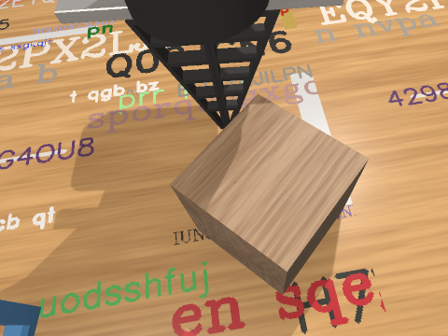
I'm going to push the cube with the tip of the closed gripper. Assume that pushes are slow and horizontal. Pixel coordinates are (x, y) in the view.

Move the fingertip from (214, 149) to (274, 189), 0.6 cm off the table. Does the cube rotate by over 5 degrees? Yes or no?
Yes
